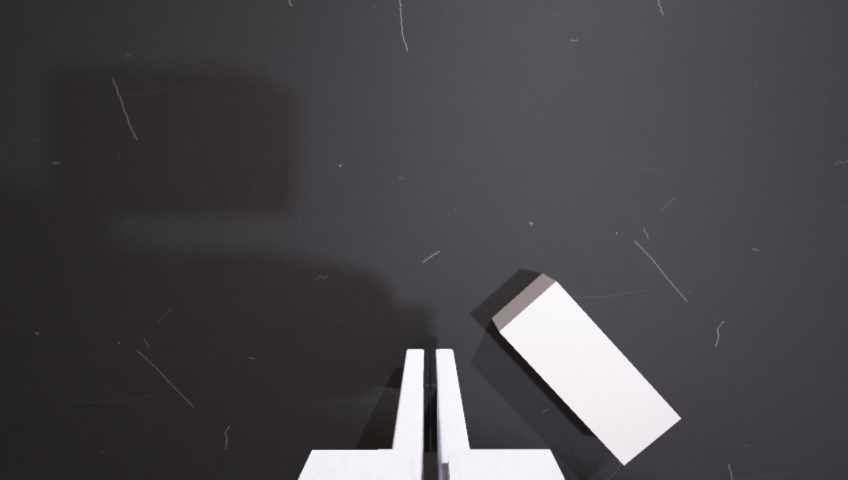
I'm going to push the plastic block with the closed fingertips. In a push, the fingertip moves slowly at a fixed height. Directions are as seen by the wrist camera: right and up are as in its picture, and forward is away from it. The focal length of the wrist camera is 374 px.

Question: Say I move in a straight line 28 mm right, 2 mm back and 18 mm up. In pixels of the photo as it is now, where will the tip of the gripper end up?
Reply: [524, 316]

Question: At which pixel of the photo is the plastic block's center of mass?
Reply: [581, 365]

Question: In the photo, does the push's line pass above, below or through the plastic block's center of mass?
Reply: Above it

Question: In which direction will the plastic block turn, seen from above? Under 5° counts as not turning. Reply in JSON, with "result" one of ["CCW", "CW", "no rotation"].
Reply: {"result": "CW"}

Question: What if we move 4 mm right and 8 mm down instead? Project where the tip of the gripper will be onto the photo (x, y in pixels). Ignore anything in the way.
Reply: [443, 401]
